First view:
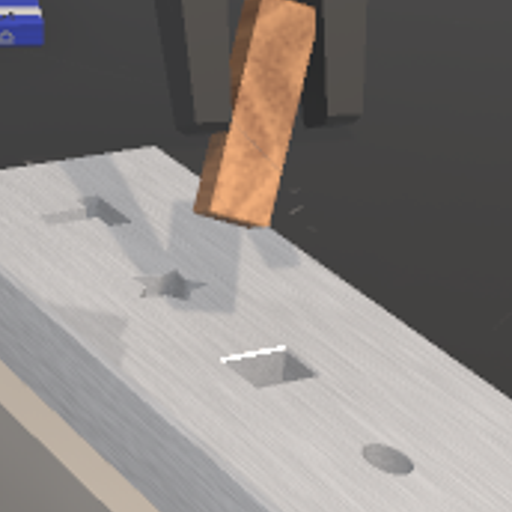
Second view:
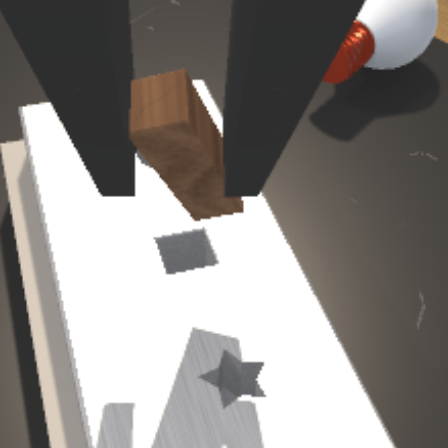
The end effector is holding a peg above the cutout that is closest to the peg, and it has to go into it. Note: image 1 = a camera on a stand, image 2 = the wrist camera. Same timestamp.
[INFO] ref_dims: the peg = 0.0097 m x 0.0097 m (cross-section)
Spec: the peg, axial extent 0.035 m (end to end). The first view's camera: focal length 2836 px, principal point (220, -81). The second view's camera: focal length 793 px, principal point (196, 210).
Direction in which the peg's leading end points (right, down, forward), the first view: [-0.24, 0.95, -0.19]
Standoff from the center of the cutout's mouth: 22 mm
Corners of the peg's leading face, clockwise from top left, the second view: (191, 176), (239, 167), (244, 212), (194, 222)
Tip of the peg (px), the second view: (217, 194)
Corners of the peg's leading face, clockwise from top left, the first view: (191, 213), (209, 212), (267, 228), (249, 229)
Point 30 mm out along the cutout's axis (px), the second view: (186, 139)
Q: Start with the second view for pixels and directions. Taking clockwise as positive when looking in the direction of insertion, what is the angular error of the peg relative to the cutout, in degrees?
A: 15°
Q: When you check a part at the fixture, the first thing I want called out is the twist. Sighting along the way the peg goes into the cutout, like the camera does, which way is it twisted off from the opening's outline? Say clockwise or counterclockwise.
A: clockwise
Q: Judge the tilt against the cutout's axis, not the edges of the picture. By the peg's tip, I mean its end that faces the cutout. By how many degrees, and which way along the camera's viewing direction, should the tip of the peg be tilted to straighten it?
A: 24° toward the camera
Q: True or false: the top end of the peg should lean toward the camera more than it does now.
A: False
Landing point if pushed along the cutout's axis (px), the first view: (224, 351)
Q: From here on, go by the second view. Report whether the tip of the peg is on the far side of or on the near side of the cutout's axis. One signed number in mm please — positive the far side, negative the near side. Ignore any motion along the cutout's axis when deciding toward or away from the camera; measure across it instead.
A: -7
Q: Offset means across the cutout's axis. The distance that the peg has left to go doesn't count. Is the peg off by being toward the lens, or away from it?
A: Toward the lens, 7 mm.
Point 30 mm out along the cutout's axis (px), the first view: (279, 186)
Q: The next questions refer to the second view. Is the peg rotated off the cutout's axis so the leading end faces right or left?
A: Right
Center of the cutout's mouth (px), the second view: (186, 250)
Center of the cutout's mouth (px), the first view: (271, 366)
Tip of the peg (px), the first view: (229, 220)
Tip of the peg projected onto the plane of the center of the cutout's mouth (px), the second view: (214, 273)
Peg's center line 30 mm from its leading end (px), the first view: (275, 35)
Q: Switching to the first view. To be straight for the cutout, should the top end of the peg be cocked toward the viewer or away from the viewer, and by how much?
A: Toward the viewer, 27°
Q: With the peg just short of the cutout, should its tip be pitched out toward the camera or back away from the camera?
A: Back away from the camera
